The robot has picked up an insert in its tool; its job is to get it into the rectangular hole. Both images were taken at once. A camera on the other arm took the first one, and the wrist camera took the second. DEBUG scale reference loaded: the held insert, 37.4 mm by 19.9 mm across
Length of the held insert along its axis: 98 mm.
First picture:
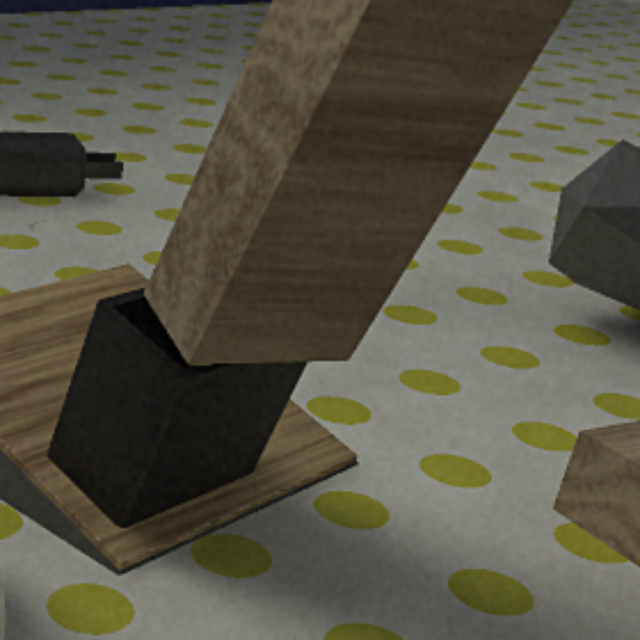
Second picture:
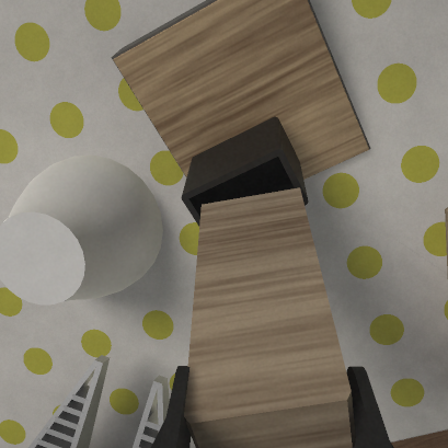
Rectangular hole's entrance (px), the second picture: [245, 199]
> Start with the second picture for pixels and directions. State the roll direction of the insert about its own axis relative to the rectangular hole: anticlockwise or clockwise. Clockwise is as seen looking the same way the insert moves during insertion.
Clockwise
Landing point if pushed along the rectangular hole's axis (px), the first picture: [242, 338]
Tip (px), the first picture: [244, 332]
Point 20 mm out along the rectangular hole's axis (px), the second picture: [244, 225]
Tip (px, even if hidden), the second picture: [254, 216]
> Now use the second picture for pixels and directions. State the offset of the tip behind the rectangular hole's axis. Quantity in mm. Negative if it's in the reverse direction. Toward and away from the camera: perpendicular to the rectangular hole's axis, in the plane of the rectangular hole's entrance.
6.6
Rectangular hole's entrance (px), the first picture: [214, 316]
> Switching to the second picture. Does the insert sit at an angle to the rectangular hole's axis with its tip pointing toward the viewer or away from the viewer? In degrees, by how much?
2.8° toward
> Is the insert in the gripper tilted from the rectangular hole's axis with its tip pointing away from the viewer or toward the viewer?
Toward
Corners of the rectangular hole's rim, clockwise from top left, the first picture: [111, 306], [240, 270], [310, 326], [183, 368]
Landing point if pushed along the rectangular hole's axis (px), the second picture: [254, 215]
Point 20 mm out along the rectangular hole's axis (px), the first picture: [251, 226]
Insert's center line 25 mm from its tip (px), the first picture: [303, 222]
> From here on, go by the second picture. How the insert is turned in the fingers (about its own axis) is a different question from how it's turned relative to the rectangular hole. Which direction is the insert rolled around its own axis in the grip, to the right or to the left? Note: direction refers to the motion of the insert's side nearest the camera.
Left
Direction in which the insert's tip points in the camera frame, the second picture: [-0.05, -0.55, 0.83]
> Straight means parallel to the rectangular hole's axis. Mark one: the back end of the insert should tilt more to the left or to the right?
left
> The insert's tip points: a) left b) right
a
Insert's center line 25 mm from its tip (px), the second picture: [258, 253]
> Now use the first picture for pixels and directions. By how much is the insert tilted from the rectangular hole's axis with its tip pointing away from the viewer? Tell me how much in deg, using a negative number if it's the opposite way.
1.2
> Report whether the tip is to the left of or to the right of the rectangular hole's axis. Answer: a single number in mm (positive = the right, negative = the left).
6.7
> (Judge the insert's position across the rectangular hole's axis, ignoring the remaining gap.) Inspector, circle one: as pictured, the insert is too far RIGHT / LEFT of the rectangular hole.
Right
